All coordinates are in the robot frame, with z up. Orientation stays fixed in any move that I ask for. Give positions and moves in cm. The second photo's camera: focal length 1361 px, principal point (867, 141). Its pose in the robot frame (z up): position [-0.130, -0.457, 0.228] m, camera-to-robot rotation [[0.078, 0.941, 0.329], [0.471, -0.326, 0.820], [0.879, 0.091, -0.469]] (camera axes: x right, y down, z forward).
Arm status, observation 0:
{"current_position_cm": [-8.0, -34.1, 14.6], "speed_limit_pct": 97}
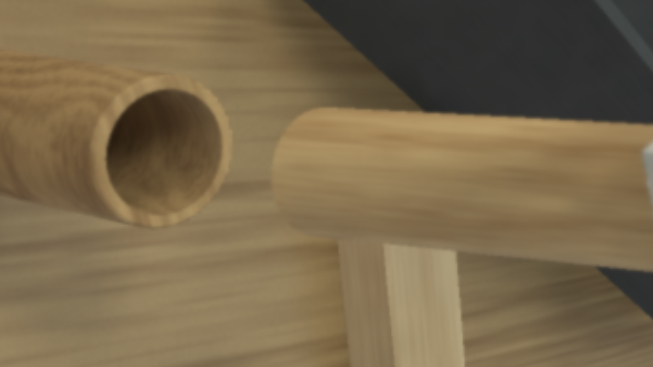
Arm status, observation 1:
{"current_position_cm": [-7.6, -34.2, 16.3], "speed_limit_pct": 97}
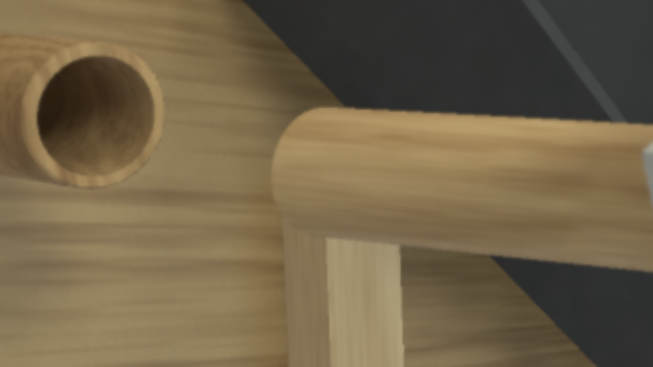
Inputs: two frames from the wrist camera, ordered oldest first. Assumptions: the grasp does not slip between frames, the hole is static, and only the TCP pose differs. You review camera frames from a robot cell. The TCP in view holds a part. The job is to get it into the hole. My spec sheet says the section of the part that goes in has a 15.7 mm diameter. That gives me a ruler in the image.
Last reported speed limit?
97%
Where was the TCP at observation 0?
[-8.0, -34.1, 14.6]
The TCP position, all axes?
[-7.6, -34.2, 16.3]
